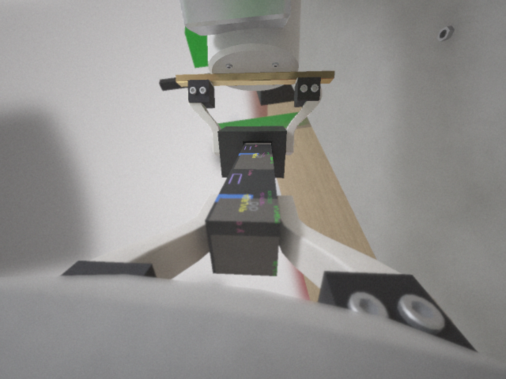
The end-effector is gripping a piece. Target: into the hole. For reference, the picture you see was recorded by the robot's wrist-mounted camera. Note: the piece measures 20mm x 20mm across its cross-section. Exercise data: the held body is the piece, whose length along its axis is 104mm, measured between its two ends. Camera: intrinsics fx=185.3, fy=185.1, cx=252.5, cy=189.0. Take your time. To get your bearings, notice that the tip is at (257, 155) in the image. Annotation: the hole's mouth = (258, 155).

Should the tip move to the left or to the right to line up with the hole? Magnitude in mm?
right, 0.1 mm
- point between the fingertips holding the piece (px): (251, 204)
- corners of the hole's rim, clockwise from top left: (244, 142), (272, 142), (271, 168), (245, 168)
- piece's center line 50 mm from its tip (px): (254, 179)
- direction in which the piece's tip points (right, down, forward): [0.06, -0.43, 0.90]
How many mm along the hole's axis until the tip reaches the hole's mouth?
Hard to tell from this far: roughly 0 to 8 mm. A closer look would settle it.
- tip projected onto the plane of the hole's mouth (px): (258, 155)
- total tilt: 0.1°
